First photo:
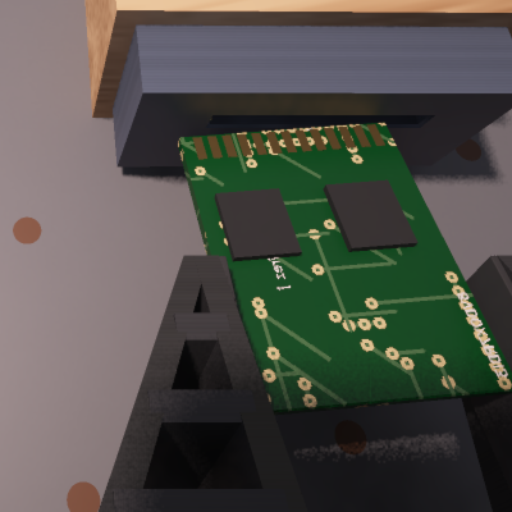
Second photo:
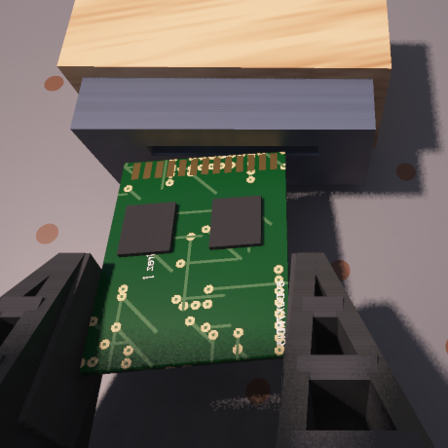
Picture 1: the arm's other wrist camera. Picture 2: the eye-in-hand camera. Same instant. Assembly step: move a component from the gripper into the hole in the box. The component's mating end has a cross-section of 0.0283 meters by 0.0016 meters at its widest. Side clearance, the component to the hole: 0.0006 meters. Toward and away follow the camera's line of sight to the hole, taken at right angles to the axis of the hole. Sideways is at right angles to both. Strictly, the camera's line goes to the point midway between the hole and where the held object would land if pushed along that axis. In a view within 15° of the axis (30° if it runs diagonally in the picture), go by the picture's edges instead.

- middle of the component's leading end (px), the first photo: (280, 132)
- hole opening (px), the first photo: (319, 121)
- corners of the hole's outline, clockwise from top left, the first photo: (215, 116), (431, 116), (419, 126), (209, 126)
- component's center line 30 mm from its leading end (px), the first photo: (363, 346)
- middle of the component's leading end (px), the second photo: (206, 159)
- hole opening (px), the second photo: (235, 151)
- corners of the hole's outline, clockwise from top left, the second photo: (149, 147), (317, 147), (318, 154), (154, 154)
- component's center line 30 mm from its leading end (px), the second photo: (191, 322)
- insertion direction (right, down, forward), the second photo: [-0.02, -0.91, 0.42]
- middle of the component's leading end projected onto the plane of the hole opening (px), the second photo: (207, 153)
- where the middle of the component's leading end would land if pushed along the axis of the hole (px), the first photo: (279, 124)
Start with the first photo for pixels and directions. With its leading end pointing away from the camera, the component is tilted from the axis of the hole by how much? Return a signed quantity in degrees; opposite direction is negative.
8
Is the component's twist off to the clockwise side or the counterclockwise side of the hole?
counterclockwise
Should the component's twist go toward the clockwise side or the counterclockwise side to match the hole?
clockwise
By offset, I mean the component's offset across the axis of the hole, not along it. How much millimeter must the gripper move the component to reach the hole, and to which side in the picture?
5 mm to the right
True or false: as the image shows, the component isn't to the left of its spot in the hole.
False
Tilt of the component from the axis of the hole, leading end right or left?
left
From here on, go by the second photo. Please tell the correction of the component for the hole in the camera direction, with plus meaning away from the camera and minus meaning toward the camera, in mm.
-2 mm
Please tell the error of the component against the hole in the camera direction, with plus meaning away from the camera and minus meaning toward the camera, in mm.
+2 mm
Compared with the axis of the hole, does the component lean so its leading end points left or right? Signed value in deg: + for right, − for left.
-1
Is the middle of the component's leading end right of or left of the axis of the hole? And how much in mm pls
left, 5 mm
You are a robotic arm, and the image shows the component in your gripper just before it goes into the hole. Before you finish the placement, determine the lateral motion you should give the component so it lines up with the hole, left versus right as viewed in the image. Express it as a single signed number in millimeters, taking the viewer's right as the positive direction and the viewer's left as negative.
+5 mm
